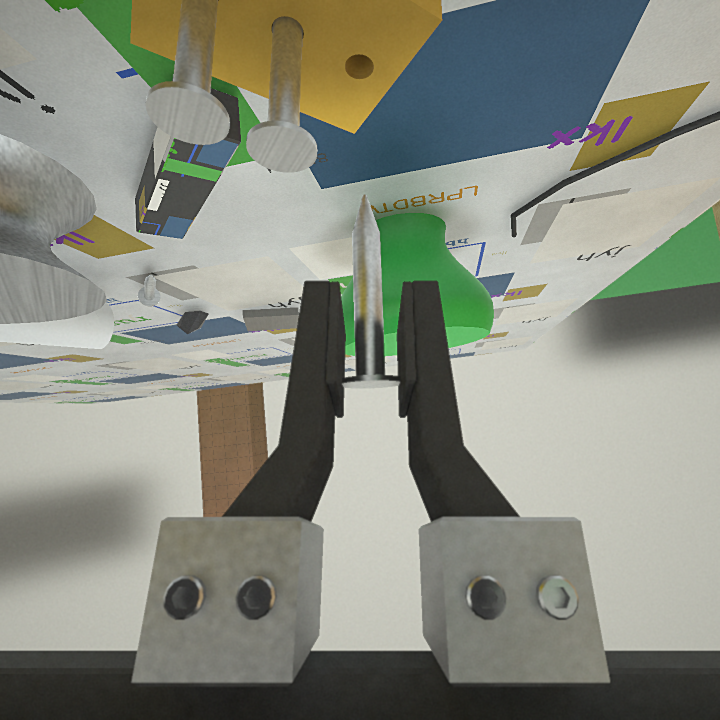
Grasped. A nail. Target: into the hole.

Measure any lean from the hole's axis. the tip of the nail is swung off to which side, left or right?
left
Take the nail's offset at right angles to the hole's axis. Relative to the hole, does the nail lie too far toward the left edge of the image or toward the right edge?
It lies too far toward the right edge.
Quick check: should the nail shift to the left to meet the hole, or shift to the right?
It should shift to the left.
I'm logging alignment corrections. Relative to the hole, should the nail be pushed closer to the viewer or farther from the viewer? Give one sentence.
It should be pushed closer to the viewer.
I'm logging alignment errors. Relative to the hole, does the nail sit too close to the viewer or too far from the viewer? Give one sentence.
It sits too far from the viewer.
